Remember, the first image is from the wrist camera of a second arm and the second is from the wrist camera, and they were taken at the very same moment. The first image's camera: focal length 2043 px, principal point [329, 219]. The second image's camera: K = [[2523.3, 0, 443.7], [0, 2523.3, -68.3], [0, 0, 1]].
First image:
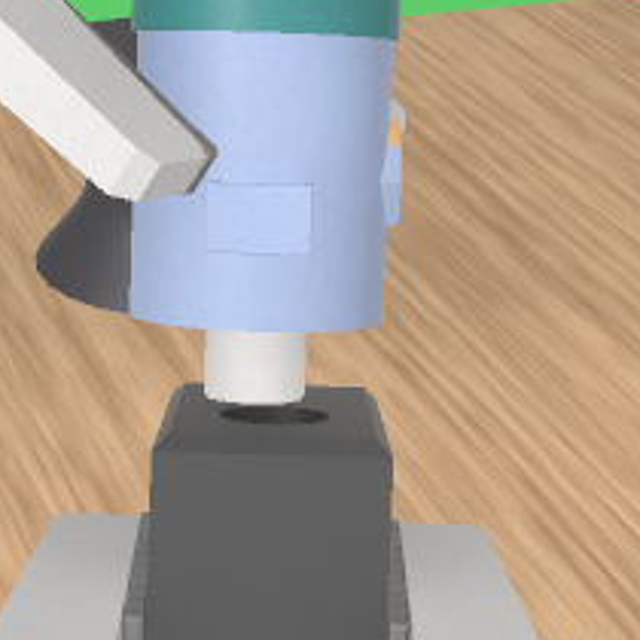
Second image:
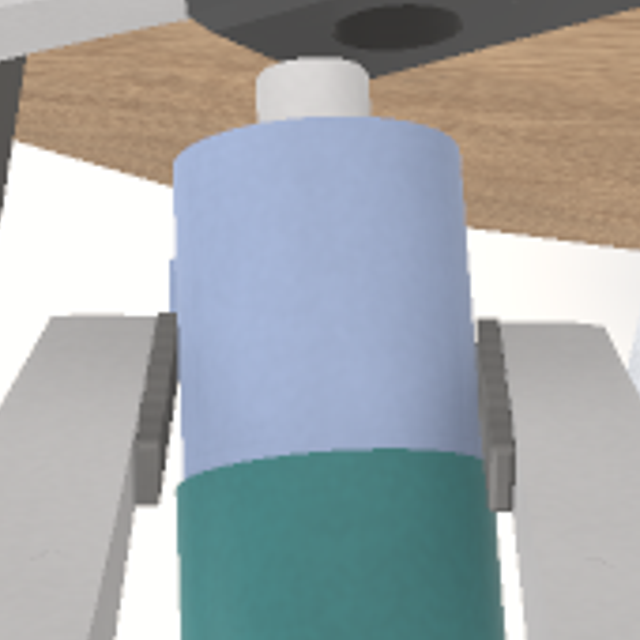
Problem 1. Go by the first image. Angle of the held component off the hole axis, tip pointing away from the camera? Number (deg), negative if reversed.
0

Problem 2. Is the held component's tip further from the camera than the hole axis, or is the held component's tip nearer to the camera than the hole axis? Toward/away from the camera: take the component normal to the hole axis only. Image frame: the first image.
Nearer

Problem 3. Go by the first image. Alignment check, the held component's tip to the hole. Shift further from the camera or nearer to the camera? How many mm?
5.8 mm further

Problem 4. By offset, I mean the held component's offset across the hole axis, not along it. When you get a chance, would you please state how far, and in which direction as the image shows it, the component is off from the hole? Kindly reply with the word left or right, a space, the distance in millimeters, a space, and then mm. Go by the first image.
left 1.6 mm

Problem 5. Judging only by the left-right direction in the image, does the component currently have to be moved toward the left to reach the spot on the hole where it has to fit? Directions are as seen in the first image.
No
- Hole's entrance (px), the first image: [274, 415]
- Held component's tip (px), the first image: [253, 396]
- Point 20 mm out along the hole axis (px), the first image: [282, 153]
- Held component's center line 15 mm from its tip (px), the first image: [260, 192]
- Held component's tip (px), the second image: [311, 75]
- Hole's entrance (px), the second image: [397, 28]
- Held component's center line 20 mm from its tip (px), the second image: [328, 378]
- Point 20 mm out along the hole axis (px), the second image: [418, 329]
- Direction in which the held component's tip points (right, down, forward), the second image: [-0.07, -0.92, 0.38]
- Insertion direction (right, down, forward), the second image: [-0.07, -0.92, 0.38]
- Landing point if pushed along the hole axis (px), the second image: [309, 43]
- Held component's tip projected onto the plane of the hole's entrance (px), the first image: [252, 427]

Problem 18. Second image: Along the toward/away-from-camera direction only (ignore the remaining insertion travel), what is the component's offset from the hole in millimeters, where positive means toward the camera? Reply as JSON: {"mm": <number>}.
{"mm": -1.8}
